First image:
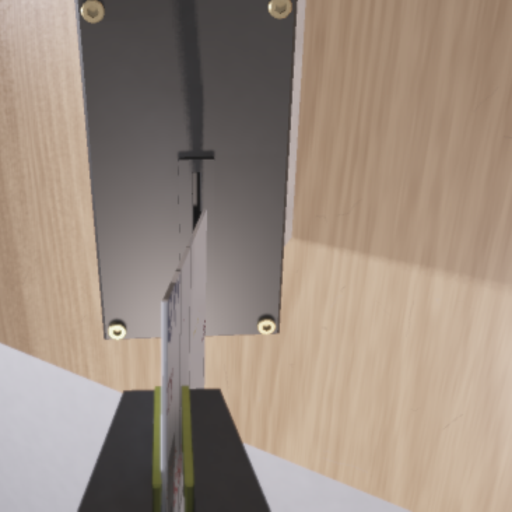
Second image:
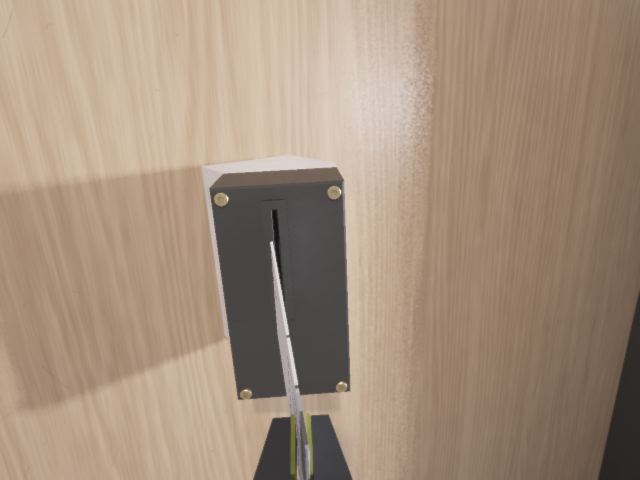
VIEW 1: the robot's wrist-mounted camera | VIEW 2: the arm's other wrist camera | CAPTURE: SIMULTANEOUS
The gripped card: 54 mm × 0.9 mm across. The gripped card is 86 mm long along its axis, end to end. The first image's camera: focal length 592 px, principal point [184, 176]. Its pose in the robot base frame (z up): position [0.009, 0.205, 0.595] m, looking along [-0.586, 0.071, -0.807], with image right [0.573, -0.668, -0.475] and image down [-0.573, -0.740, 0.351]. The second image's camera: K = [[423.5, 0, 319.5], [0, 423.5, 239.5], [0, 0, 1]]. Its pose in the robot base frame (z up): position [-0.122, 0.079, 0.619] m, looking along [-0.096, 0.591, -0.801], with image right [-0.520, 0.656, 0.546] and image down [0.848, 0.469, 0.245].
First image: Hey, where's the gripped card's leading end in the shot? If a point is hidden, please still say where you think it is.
[204, 300]
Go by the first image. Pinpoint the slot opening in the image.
[197, 248]
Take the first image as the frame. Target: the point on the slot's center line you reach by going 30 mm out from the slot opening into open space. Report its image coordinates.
[202, 299]
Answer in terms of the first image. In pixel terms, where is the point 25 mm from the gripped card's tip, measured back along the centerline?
[197, 330]
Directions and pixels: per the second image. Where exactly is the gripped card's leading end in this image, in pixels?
[275, 291]
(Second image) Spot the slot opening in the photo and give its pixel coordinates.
[278, 263]
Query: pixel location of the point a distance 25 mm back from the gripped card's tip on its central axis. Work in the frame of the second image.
[282, 334]
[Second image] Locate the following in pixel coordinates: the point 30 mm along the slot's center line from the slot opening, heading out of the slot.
[276, 288]
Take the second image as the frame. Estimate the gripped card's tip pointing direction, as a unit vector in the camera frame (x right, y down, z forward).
[-0.19, -0.57, 0.80]
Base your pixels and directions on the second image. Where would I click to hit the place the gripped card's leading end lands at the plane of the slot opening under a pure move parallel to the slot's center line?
[278, 264]
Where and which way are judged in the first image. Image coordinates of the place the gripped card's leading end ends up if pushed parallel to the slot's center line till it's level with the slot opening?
[198, 246]
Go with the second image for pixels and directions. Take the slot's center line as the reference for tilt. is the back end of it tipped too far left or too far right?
right
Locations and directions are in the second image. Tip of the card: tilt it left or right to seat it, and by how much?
Right by 10°
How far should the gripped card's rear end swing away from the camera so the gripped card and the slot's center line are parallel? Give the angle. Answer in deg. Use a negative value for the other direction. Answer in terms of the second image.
-16
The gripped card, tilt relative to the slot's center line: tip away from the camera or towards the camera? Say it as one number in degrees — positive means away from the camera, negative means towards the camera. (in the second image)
-16
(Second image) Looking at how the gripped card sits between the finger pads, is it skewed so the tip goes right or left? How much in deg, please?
7° left
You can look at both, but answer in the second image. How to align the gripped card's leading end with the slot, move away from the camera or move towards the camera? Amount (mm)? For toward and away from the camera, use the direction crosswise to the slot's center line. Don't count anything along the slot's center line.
0.8 mm towards
